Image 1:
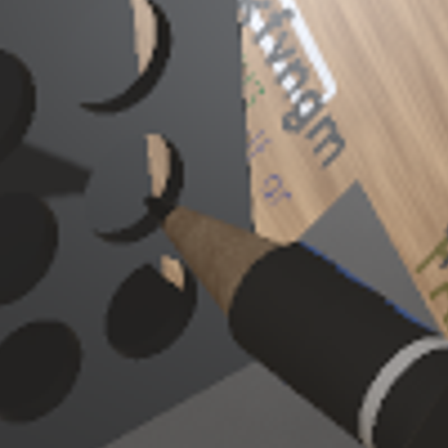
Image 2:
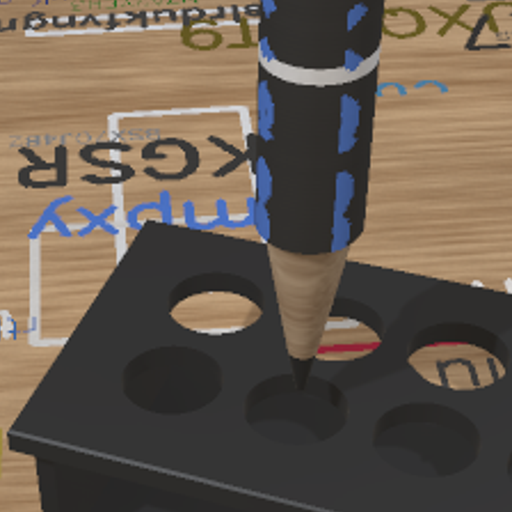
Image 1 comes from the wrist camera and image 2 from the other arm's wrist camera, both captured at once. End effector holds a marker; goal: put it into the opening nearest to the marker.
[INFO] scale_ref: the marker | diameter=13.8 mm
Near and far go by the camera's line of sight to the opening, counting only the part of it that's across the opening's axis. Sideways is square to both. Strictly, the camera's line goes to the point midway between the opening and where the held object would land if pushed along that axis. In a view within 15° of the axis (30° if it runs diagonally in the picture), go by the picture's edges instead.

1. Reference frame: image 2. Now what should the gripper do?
It's lined up and straight, so guide it straight in.
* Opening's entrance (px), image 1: (135, 189)
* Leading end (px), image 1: (148, 200)
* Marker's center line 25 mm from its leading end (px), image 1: (266, 289)
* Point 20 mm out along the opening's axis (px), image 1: (224, 256)
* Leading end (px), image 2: (300, 387)
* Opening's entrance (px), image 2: (296, 408)
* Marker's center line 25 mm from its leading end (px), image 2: (308, 236)
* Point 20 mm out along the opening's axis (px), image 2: (302, 294)
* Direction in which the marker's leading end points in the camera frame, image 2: [0.04, 0.65, 0.75]
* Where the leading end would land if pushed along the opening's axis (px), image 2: (299, 407)
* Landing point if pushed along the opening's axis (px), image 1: (132, 188)
